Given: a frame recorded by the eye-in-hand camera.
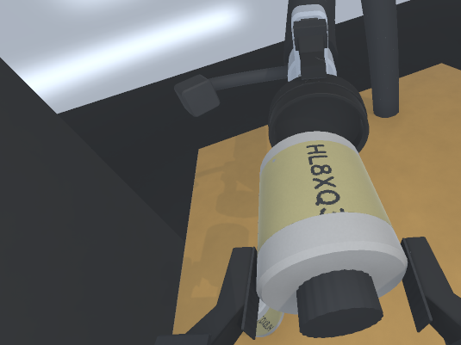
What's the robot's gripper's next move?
Tilt the gripped bottle's back end 6° left and 3° away from the camera, pivoting on its leading end. Shift the gripped bottle 7.3 mm right and 10.7 mm away from the camera. Then push it straight in.
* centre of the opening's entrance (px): (318, 137)
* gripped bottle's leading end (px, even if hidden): (310, 170)
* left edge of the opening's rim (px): (274, 140)
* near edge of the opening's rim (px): (316, 98)
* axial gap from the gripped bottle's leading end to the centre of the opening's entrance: 42.5 mm
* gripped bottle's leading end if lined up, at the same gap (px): (323, 180)
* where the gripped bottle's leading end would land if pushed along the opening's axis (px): (308, 127)
